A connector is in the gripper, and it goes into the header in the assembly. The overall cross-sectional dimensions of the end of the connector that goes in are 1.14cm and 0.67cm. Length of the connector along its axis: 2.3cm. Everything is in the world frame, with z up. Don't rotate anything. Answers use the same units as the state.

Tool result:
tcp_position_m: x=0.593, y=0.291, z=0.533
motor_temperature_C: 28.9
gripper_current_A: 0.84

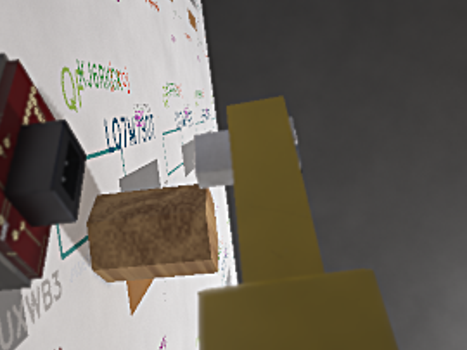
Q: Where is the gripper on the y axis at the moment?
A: 0.291
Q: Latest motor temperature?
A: 28.9 C
